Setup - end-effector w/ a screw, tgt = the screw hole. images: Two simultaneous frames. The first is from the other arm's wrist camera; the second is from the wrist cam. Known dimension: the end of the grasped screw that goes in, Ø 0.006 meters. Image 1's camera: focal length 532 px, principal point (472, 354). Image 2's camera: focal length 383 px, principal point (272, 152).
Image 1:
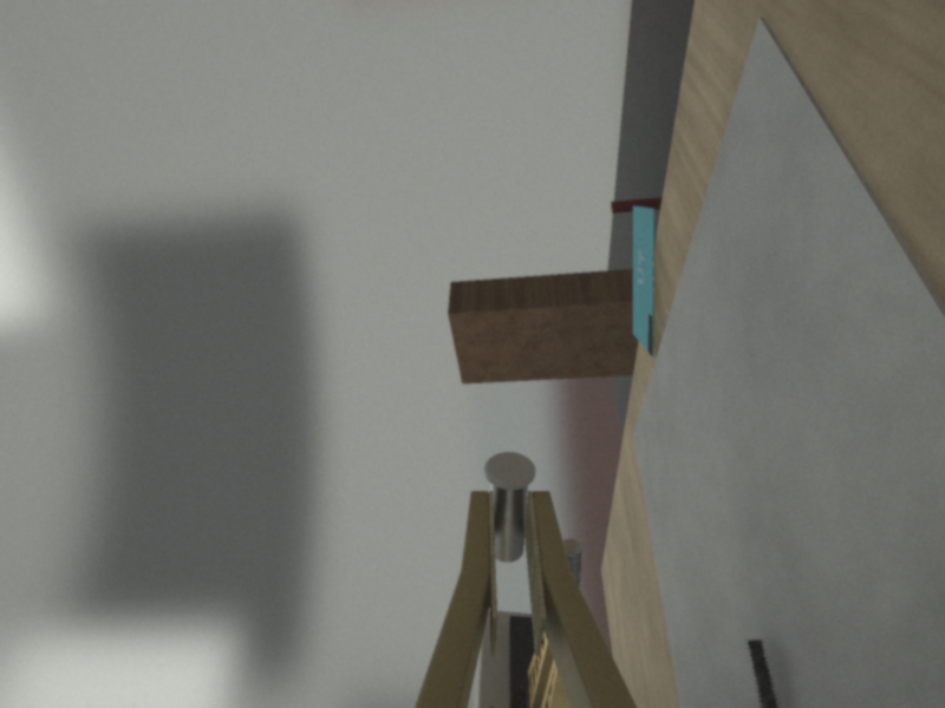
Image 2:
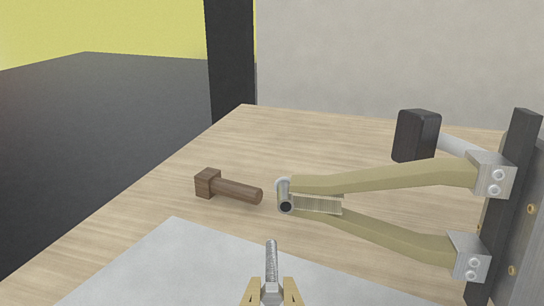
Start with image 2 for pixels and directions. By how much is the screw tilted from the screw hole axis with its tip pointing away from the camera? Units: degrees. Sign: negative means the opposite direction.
-4
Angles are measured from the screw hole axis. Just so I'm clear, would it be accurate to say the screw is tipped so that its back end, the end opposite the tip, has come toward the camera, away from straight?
No
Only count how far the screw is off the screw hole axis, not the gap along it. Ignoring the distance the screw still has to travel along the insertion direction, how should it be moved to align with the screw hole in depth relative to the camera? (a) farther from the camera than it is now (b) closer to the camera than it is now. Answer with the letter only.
b
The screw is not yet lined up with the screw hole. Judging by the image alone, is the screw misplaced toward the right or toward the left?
Toward the left
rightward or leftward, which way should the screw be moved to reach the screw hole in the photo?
rightward
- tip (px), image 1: (570, 546)
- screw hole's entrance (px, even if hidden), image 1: (506, 548)
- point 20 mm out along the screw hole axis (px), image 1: (504, 598)
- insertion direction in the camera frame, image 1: [0.00, -0.88, -0.48]
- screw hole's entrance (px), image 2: (285, 206)
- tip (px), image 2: (271, 243)
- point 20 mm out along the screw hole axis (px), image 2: (287, 226)
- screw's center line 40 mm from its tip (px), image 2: (272, 299)
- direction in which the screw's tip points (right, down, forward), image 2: [-0.01, -0.39, 0.92]
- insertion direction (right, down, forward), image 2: [0.00, -0.33, 0.94]
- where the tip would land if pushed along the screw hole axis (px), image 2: (271, 236)
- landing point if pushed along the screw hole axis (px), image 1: (573, 529)
